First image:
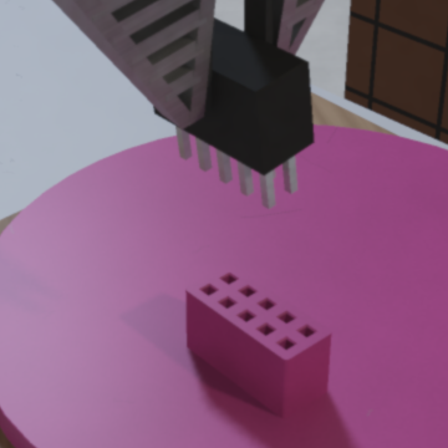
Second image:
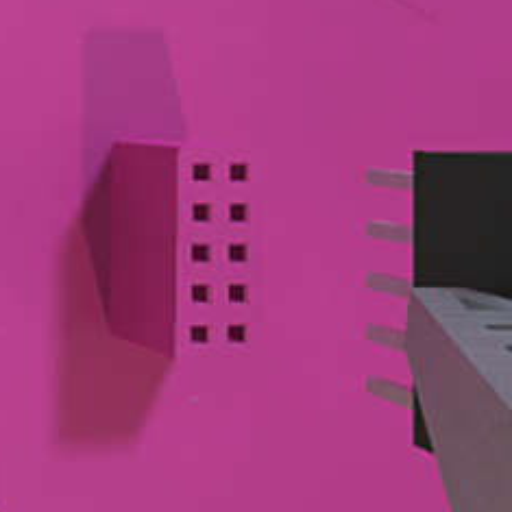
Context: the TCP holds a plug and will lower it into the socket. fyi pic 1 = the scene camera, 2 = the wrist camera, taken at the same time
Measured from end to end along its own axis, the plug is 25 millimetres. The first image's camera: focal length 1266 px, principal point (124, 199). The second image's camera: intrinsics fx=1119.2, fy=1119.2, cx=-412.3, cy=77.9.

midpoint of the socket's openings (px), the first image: (256, 309)
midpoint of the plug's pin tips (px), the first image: (237, 172)
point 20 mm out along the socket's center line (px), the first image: (259, 219)
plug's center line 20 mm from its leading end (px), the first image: (225, 73)
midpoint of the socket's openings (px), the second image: (220, 254)
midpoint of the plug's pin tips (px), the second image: (399, 280)
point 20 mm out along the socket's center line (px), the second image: (348, 281)
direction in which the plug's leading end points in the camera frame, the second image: [0.01, 0.01, 1.00]
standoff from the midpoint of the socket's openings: 30.2 mm
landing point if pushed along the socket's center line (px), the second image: (194, 238)
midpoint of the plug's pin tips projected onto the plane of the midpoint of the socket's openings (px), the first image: (235, 312)
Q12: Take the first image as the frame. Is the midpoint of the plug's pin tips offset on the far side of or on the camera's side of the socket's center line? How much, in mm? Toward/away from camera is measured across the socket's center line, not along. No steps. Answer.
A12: camera's side, 1.1 mm
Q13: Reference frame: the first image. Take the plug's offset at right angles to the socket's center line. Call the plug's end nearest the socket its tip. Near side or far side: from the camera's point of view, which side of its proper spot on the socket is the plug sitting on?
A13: Near side
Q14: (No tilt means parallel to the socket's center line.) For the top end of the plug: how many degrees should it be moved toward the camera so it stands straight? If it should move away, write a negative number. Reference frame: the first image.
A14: -5°
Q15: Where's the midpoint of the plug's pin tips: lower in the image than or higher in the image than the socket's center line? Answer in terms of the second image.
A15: higher
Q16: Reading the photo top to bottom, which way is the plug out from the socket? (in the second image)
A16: Toward the top
